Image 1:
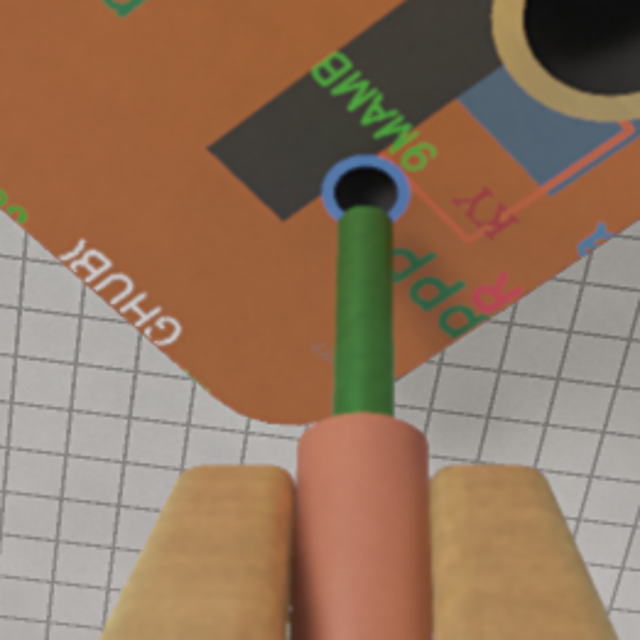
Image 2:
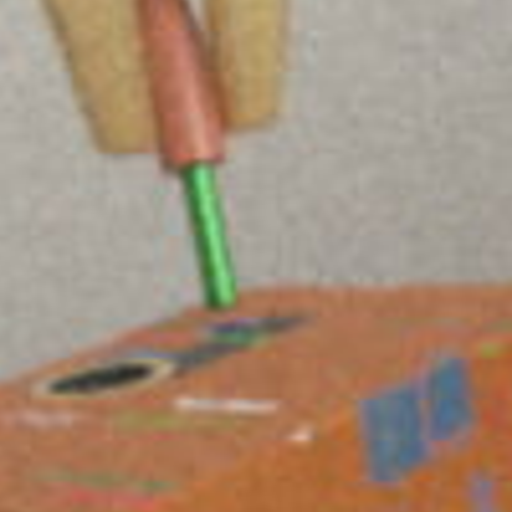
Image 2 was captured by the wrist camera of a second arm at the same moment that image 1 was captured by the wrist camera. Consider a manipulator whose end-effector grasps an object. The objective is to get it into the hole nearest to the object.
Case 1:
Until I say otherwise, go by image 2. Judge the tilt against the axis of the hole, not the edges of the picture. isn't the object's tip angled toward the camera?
yes
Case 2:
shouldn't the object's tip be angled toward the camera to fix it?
no
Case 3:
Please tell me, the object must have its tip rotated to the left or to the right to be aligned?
To the left.
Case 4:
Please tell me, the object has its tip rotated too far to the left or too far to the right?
Too far to the right.
